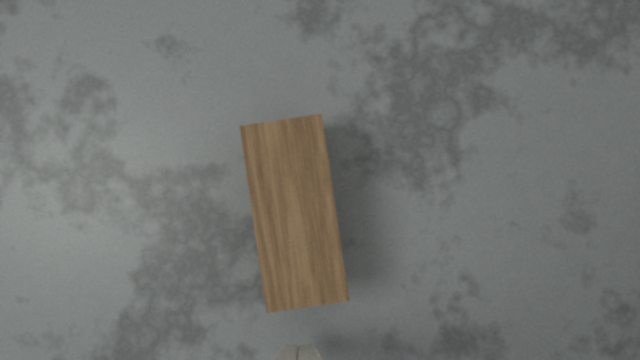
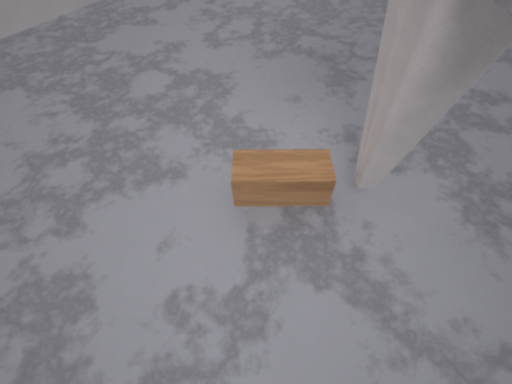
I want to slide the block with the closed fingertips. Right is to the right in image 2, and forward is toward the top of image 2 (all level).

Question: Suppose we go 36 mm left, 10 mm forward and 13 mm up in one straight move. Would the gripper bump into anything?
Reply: Yes.
